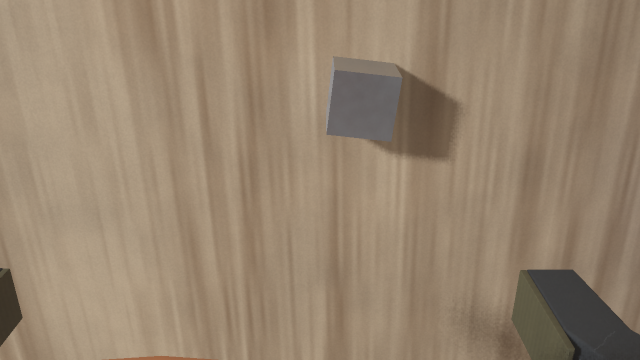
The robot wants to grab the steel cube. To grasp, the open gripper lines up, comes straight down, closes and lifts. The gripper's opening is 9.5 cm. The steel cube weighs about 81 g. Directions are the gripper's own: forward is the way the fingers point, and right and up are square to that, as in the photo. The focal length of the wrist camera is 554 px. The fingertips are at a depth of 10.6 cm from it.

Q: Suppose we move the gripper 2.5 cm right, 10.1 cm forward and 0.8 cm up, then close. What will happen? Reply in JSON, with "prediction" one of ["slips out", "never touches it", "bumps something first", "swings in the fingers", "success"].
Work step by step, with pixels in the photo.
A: Open fingertips: (227, 104) and (497, 105)
Their height above the table: 0.8 cm
Way in: clear.
The fingers overlap it by 1.4 cm from their tips.
Width at the pads: 2.2 cm
Once gripped, the pads press on it head-on.
Weight: about 81 g
Center of mass: (361, 97), 0.4 cm horizontally from the middle of where it's gripped
The pads can hold that.
Answer: {"prediction": "success"}

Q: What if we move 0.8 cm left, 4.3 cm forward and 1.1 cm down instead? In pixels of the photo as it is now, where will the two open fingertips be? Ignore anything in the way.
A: (75, 232) and (429, 233)

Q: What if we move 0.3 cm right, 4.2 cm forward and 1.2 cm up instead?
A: (100, 154) and (478, 155)

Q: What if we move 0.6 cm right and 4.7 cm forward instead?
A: (128, 189) and (480, 190)

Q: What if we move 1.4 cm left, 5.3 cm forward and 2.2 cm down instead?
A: (75, 249) and (398, 250)

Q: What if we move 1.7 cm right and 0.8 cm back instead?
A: (90, 317) and (624, 319)
